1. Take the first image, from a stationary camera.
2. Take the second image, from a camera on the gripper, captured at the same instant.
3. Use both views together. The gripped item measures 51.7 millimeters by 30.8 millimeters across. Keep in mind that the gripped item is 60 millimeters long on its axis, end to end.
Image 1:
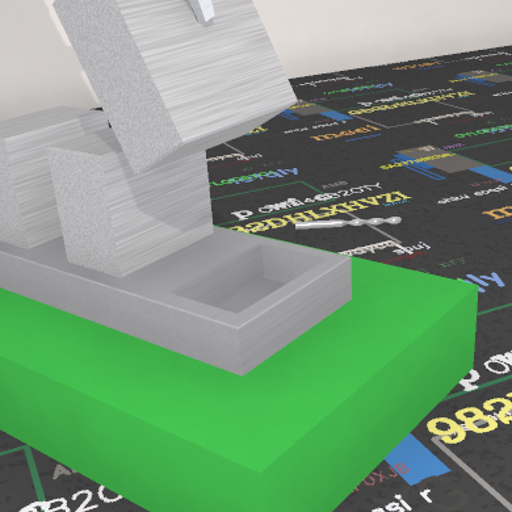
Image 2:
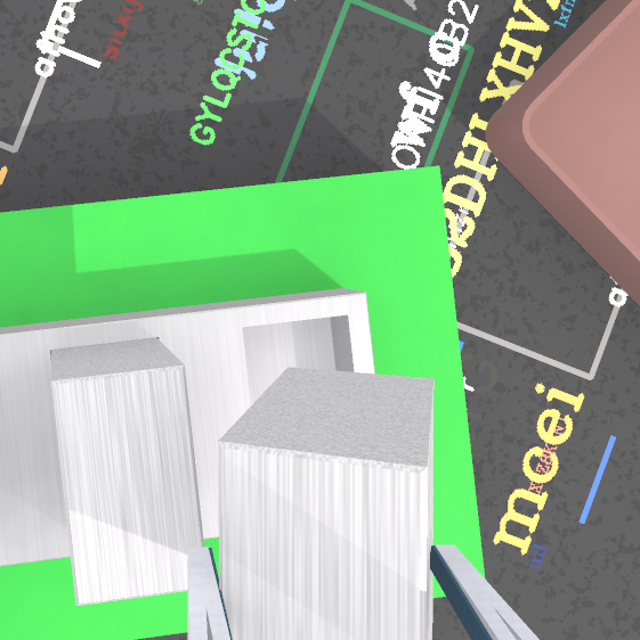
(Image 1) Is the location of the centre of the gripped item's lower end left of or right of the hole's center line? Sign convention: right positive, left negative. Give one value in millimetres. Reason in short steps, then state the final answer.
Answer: Leading end at (218, 138), hole at (250, 275)
Gap along the axis ≈ 50.3 mm
Pushed straight in, it lands at (230, 276)
Its miss has a component of 19.9 px left
Scale that way ≈ 2.77 px/mm
Offset = 19.9 / 2.77 = 7.2 mm
So: -7.2
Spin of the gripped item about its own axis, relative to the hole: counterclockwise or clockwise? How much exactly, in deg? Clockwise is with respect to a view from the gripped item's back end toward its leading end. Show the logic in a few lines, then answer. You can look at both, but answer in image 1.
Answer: Across its leading end, its midline runs from (160, 160) to (269, 119)
Matched to the hole, that would run from (164, 157) to (264, 122)
So it's rolled about 6° clockwise
So: Clockwise, 6°
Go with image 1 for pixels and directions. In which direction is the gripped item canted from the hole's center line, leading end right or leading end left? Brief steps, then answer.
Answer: Leading end at (218, 138)
30 mm back along its center line: (178, 54)
If it were straight, that would be at (209, 44)
The difference has a component of 32.8 px left
At about 3.12 px/mm, that's 32.8 / 3.12 = 10.5 mm
Its back end leans asin(10.5 / 30) = 20° that way, so its leading end points right
So: Right
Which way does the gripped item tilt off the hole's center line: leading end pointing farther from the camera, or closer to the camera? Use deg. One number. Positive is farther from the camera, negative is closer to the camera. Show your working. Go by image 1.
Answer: If it were straight, the gripped item would be seen about 76° from end-on
It's seen about 96° from end-on
Its back end leans 96 - 76 = 20° farther from the camera, so its leading end points closer to the camera
So: -20
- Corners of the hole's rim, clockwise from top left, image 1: (168, 292), (261, 243), (327, 258), (237, 313)
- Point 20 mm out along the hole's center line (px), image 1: (246, 222)
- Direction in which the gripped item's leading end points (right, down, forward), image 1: [0.43, 0.90, 0.12]
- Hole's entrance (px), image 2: (305, 410)
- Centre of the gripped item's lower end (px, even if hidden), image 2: (358, 485)
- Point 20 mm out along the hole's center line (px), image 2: (330, 427)
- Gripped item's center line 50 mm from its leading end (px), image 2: (326, 589)
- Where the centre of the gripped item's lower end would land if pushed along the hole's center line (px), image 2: (288, 428)
